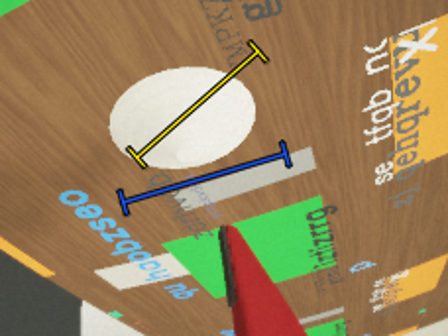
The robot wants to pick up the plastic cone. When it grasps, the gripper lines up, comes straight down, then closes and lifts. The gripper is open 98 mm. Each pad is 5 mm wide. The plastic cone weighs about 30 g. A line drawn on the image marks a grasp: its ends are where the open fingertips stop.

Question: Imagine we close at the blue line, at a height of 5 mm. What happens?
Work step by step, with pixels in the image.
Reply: Open fingertips: (123, 202) and (285, 154)
Way in: clear.
Between the pads: nothing. They close 13 mm to the side of it.
Answer: The fingers miss it, and close on air.
